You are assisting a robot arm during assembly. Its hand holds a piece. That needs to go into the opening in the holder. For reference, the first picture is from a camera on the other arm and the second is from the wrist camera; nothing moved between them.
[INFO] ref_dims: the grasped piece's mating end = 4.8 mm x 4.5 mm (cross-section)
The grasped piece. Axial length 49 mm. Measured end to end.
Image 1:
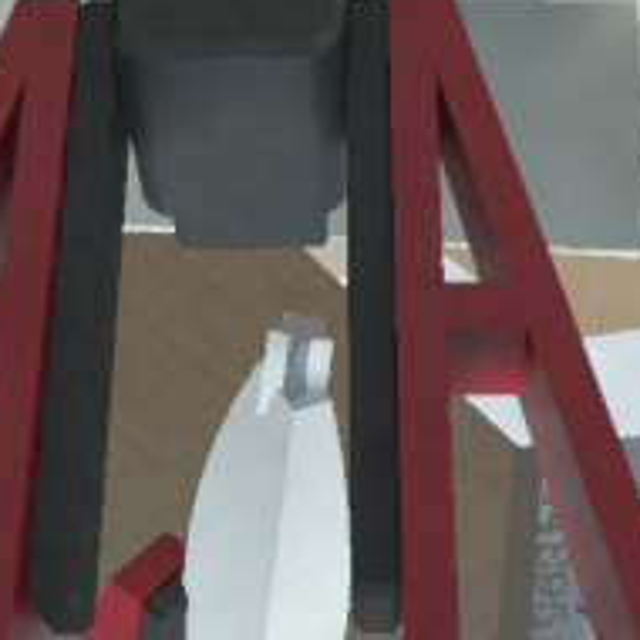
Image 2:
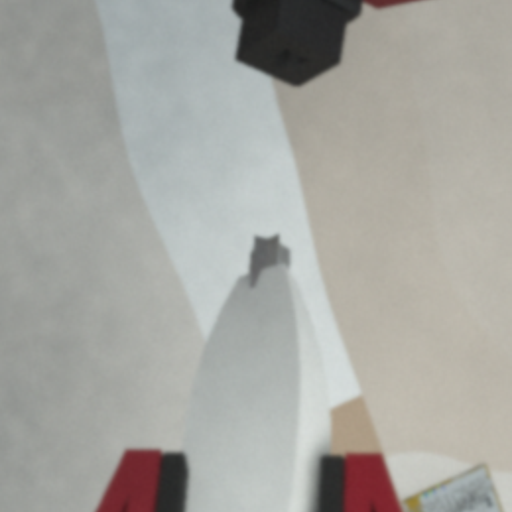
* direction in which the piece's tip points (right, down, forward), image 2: [0.05, -0.80, 0.59]
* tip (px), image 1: (302,327)

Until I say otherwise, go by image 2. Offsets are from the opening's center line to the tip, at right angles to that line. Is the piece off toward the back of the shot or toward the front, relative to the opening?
Toward the back

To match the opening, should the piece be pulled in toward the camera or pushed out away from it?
Pulled in
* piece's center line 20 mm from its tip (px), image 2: (260,384)
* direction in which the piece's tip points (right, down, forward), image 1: [0.12, -0.90, -0.41]
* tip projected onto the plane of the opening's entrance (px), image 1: (288,170)
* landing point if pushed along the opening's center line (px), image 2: (298,69)

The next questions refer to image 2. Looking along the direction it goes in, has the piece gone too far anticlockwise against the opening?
No

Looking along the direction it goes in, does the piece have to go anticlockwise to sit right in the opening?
Yes

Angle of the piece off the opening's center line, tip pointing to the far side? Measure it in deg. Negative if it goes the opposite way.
+25.6
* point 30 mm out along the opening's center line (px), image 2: (246,301)
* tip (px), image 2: (269,245)

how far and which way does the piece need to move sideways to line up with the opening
2 mm left

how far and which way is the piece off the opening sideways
2 mm right
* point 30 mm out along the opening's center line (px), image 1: (278,379)
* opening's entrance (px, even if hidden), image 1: (254,179)
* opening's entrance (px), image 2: (287,60)
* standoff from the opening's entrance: 23 mm
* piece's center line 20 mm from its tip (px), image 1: (272,529)

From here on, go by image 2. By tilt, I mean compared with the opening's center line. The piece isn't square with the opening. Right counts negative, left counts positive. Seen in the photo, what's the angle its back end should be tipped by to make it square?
4.0°

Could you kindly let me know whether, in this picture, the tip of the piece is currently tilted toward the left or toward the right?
The tip is tilted toward the left.
